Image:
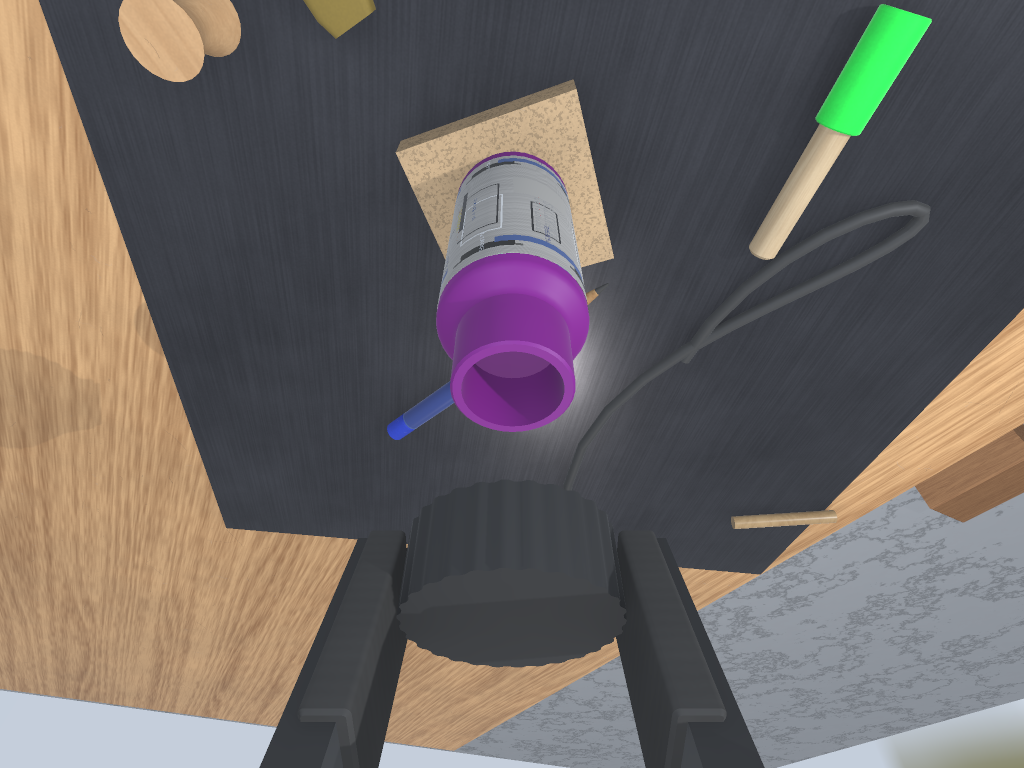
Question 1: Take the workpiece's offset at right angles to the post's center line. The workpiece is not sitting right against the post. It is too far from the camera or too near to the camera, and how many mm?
Too near to the camera, by 0.8 mm.
